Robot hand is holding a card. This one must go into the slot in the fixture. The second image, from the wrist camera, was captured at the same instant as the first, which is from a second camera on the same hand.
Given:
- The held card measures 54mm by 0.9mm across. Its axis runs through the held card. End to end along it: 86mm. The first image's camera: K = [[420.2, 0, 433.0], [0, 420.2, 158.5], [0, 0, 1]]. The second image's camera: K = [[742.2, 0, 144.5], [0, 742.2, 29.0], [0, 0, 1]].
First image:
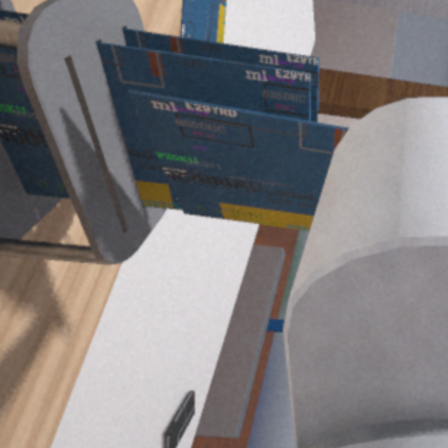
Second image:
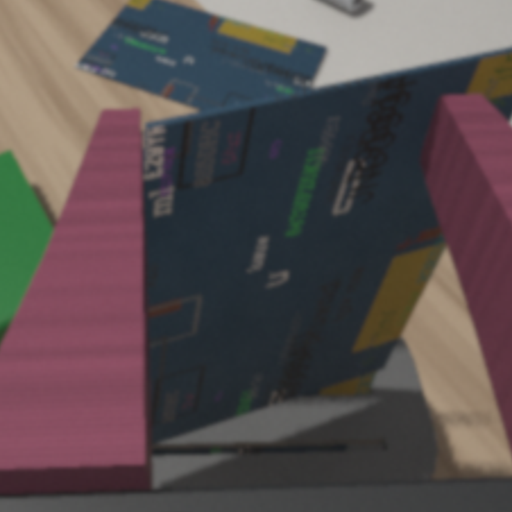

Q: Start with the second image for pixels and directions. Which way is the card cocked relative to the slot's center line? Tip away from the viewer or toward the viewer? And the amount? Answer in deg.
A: 1° toward

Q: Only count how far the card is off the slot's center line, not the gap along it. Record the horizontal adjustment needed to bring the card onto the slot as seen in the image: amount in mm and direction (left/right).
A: 1 mm left

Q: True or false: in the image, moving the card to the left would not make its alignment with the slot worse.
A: True

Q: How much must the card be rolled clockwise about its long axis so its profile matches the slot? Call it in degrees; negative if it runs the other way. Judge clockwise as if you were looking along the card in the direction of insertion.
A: 17

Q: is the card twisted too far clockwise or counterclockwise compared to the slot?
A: counterclockwise

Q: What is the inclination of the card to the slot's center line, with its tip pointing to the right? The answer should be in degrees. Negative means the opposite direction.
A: -3

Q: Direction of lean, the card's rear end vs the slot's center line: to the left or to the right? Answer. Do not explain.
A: Right

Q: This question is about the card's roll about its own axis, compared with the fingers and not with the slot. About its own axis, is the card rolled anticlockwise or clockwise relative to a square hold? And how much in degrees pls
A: 17° anticlockwise

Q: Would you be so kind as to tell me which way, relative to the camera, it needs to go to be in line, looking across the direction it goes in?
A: Toward the camera

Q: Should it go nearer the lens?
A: Yes

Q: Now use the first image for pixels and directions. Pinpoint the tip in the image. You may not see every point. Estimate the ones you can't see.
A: (160, 162)

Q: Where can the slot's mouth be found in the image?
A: (100, 156)

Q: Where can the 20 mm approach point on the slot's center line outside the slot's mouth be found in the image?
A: (181, 165)

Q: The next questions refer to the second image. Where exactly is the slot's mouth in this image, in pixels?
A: (248, 447)

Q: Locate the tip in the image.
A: (260, 407)

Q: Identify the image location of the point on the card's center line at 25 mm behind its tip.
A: (281, 341)

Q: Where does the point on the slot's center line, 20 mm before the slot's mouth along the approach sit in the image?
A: (257, 403)

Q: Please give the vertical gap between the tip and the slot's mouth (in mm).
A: 14

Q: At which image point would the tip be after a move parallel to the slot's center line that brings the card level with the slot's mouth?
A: (254, 437)

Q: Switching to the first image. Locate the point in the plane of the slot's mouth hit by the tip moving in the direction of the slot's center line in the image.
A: (106, 156)
